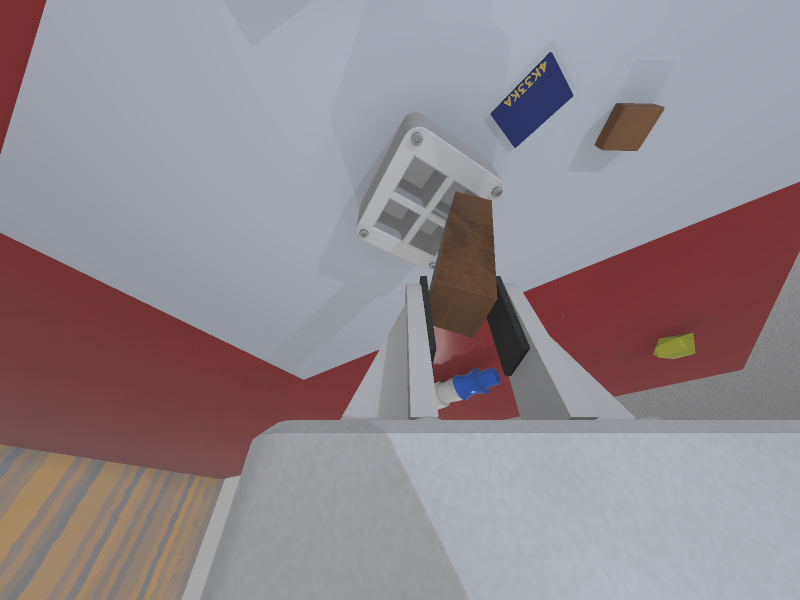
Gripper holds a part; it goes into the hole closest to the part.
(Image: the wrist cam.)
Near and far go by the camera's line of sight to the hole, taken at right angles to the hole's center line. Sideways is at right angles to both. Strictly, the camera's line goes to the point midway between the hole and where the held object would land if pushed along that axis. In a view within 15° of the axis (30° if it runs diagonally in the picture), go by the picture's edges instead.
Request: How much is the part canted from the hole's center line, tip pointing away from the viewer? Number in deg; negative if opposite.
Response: 12

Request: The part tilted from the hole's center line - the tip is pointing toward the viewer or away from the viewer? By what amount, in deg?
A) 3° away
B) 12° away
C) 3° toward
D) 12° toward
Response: B

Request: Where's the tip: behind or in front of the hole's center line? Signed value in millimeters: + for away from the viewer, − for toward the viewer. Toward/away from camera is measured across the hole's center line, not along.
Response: 2.6

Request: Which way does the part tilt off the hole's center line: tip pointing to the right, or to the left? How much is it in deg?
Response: Right, 10°

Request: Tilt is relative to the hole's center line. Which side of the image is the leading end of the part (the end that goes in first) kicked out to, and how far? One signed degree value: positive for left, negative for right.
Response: -10°

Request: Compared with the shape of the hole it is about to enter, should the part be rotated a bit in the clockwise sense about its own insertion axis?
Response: Yes

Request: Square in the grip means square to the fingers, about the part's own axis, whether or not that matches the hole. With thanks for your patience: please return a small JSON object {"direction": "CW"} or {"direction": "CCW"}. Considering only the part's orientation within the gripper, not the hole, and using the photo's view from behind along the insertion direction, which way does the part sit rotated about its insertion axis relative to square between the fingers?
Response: {"direction": "CW"}

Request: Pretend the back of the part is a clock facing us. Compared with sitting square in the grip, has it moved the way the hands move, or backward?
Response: It has moved the way the hands move, 9°.
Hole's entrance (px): [457, 206]
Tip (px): [467, 213]
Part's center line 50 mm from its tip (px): [461, 262]
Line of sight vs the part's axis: 23°
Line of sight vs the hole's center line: 30°
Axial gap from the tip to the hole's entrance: 6.0 mm
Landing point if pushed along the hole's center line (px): [465, 207]
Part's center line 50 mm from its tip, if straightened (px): [490, 274]
